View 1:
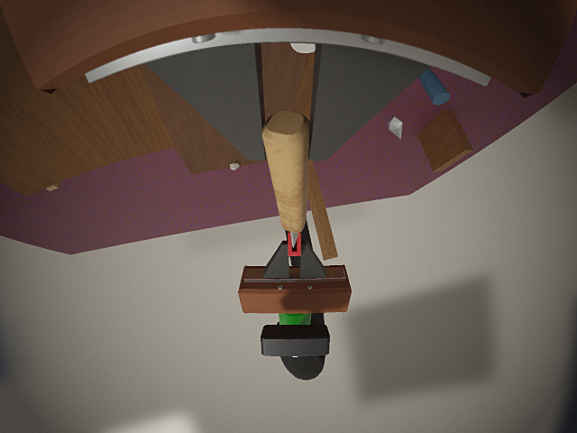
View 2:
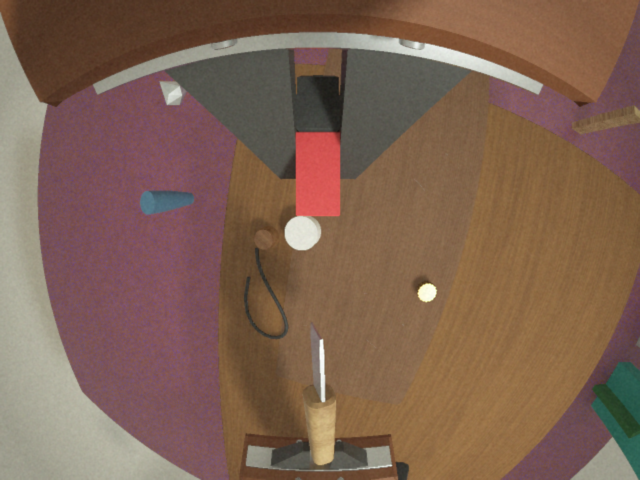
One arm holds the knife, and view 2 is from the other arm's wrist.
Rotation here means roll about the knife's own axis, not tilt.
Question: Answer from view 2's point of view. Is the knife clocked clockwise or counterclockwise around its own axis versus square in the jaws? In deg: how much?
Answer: 19.0° counterclockwise
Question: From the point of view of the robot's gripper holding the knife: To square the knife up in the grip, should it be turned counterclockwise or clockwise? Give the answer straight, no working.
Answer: counterclockwise
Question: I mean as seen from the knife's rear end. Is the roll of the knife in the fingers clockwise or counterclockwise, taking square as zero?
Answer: clockwise
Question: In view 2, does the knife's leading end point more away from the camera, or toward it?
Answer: toward
